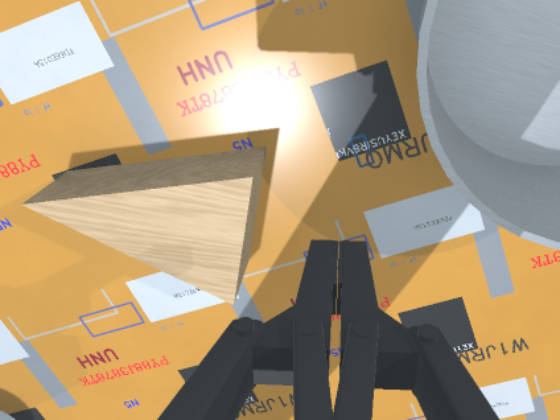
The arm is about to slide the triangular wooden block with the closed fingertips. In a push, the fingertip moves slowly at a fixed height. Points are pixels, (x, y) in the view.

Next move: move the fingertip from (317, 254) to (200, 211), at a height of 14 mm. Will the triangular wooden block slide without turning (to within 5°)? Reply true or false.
true
